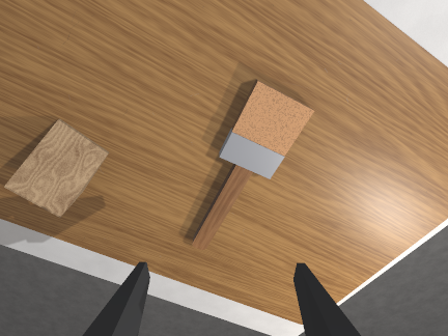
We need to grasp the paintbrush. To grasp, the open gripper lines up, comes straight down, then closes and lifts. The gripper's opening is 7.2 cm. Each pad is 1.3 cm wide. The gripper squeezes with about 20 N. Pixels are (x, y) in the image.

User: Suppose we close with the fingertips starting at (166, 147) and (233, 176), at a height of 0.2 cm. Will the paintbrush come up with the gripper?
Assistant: No.
